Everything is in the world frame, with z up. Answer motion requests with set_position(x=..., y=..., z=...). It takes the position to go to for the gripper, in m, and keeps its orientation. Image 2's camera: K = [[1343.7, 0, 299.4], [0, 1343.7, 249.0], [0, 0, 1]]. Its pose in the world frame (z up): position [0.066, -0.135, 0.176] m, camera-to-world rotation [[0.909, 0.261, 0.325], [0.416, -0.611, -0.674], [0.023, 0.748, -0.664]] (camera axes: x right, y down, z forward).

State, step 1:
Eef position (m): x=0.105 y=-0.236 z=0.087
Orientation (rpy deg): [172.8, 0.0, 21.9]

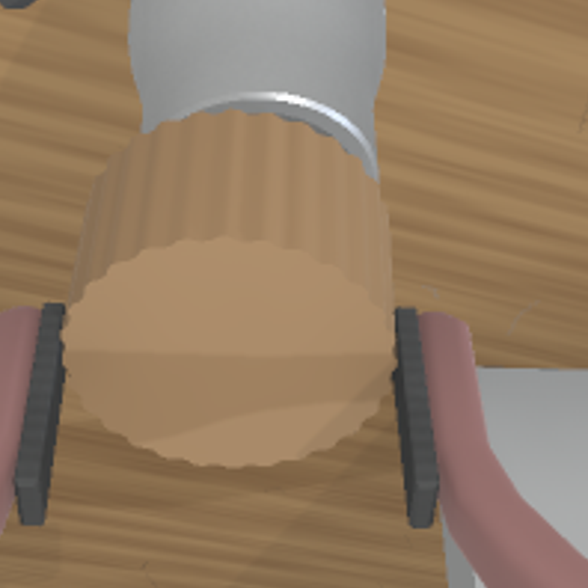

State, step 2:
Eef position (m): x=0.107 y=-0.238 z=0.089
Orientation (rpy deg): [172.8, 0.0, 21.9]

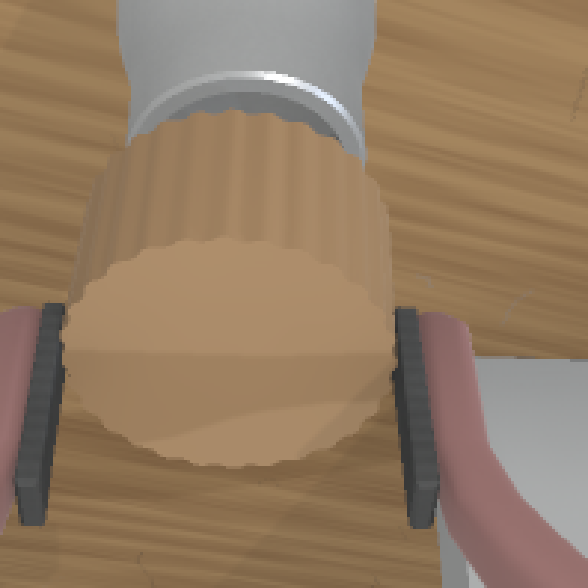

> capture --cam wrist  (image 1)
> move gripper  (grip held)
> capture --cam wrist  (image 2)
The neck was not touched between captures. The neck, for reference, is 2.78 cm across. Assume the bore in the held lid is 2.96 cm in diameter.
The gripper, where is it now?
x=0.107 y=-0.238 z=0.089
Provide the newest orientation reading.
[172.8, 0.0, 21.9]
